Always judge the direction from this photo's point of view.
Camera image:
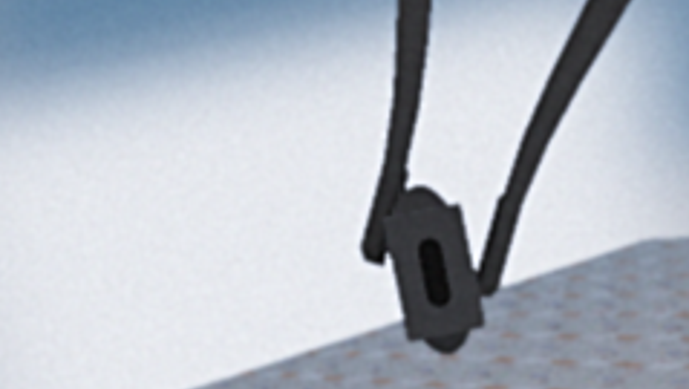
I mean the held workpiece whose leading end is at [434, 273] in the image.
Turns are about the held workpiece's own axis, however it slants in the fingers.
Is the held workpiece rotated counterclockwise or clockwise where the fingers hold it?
Counterclockwise
